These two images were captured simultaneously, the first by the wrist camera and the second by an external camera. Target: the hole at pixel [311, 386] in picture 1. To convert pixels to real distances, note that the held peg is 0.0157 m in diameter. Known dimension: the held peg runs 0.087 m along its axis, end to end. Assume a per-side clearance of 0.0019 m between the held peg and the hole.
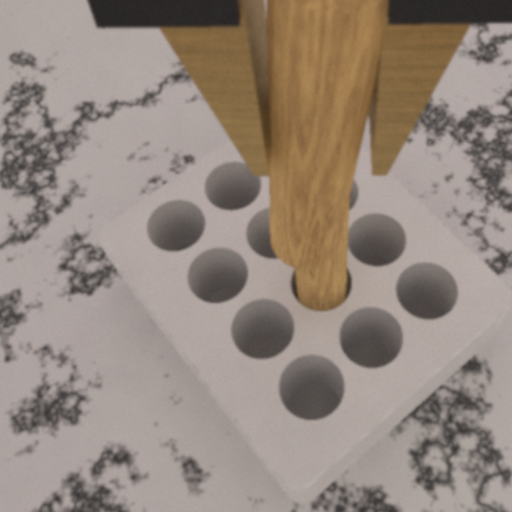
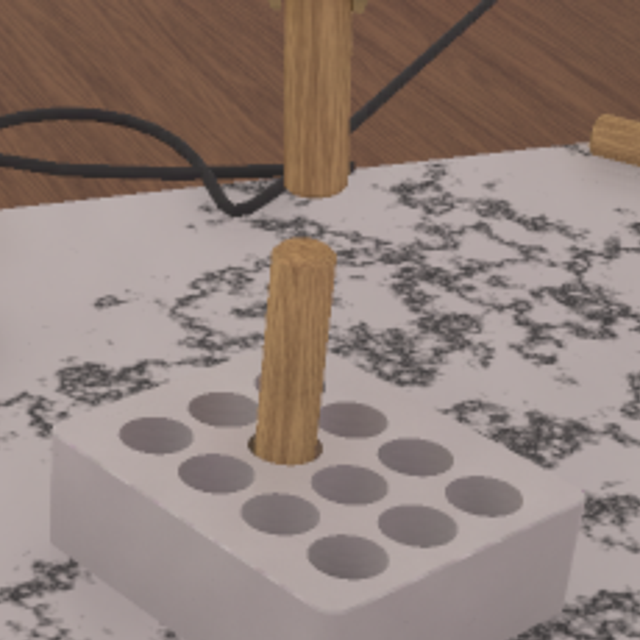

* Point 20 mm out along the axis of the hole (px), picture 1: x=309, y=367
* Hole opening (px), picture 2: x=290, y=384
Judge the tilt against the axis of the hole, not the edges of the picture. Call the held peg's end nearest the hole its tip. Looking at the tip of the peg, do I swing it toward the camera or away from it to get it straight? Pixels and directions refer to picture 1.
Toward
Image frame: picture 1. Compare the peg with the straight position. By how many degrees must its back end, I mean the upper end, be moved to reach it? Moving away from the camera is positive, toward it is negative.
+5°
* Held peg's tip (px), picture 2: x=315, y=189
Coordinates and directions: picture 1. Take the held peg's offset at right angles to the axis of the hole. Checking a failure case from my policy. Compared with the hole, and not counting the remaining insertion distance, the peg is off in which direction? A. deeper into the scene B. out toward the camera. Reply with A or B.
A
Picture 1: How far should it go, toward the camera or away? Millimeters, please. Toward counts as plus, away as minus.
+17.0 mm
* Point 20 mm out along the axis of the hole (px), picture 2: x=296, y=317
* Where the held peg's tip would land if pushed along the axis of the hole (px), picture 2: x=293, y=416
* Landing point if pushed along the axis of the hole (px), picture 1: x=312, y=330
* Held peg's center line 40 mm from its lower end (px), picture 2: x=318, y=22
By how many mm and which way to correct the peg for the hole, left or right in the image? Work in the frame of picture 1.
1.6 mm left
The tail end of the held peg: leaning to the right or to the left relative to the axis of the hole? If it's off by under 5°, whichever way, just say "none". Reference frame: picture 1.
none
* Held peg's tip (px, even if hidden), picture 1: x=304, y=239
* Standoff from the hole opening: 6.26 cm
